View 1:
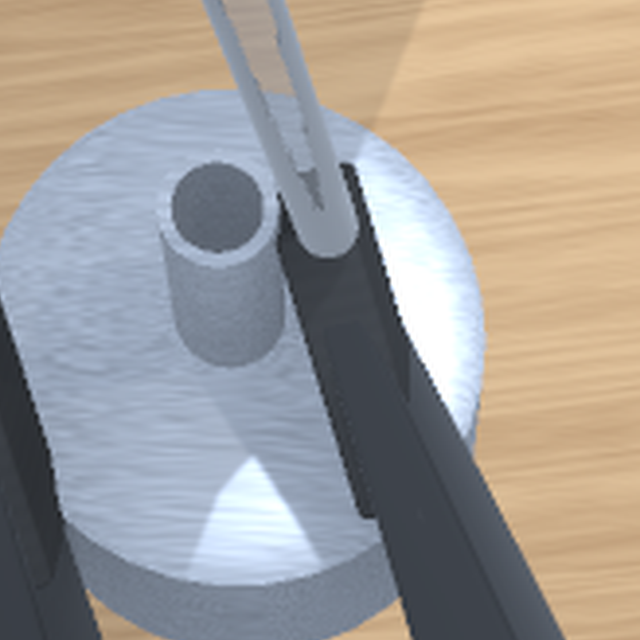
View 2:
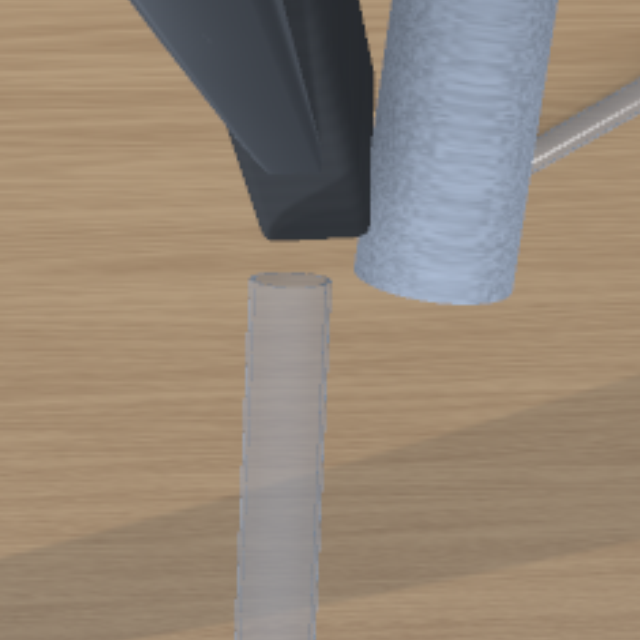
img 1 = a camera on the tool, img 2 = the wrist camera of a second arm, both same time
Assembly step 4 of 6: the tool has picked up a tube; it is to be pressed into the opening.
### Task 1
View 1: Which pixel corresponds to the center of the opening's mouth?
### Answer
(217, 207)

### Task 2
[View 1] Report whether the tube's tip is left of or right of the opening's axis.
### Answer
right

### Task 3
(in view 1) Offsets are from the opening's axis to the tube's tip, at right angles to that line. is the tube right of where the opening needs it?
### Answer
yes

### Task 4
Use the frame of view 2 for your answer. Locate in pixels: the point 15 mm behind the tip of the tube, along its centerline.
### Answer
(281, 490)

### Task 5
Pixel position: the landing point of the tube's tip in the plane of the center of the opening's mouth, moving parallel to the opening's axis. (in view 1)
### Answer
(327, 228)

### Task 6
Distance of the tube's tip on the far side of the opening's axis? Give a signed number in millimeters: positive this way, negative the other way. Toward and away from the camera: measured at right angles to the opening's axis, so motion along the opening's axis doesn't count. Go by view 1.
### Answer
-3

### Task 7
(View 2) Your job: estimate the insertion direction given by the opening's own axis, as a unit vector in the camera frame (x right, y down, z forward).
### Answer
[0.15, -0.97, -0.20]

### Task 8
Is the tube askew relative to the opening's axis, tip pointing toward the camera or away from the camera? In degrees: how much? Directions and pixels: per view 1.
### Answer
6° away

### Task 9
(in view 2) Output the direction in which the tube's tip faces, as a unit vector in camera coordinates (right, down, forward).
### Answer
[0.06, -0.99, -0.11]

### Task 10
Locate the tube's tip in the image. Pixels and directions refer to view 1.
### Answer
(327, 226)

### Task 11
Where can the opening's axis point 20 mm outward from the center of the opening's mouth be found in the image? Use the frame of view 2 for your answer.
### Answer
(394, 541)

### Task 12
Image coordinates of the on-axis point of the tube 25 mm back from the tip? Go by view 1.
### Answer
(301, 156)

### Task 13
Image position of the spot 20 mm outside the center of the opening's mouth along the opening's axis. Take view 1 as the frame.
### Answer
(208, 128)

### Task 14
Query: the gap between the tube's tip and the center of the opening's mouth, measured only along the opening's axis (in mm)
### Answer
1

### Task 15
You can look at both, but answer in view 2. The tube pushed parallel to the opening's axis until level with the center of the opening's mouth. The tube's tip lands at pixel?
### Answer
(291, 272)

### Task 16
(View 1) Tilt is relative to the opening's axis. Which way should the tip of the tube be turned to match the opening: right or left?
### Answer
Left

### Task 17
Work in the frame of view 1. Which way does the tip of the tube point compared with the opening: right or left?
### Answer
Right

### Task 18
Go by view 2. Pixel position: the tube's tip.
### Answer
(290, 279)

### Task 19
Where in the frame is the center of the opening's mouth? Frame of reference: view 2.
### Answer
(433, 279)

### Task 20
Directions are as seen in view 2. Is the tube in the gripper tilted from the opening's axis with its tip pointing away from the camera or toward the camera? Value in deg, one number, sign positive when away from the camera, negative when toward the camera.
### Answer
5

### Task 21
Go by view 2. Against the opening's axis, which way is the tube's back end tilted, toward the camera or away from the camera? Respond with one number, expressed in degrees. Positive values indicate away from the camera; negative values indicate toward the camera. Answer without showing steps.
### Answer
-5
